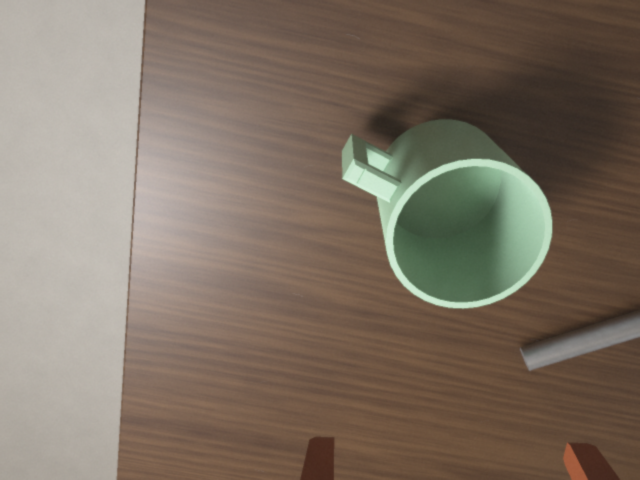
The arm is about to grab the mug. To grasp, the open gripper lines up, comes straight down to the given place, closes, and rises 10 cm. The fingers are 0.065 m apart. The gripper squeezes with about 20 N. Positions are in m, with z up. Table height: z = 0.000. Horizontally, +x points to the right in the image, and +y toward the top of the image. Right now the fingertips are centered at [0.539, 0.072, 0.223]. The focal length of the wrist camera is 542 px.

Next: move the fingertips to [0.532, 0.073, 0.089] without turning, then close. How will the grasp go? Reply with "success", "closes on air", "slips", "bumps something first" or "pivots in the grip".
closes on air

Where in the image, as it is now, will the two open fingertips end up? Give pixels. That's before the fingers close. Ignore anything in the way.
[322, 242] and [450, 244]

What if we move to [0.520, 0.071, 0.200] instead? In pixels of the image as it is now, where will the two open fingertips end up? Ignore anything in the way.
[275, 392] and [477, 397]

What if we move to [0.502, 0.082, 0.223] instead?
[199, 418] and [432, 423]

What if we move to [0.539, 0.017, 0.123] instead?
[334, 374] and [466, 376]

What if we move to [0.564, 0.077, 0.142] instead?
[395, 289] and [554, 291]
